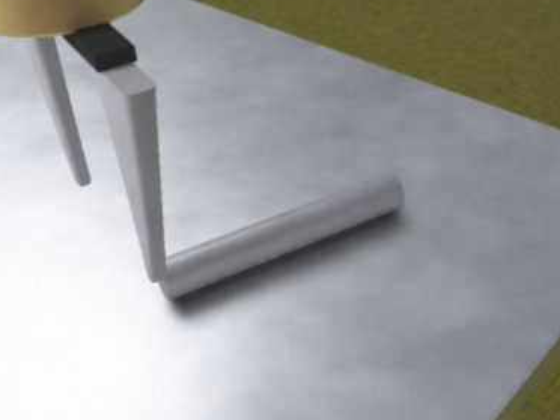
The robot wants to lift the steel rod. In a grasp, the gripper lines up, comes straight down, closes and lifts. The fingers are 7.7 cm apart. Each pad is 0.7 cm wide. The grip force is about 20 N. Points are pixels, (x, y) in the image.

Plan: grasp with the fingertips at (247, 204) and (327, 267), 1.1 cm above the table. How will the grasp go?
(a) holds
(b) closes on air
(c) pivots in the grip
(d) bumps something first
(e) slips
a
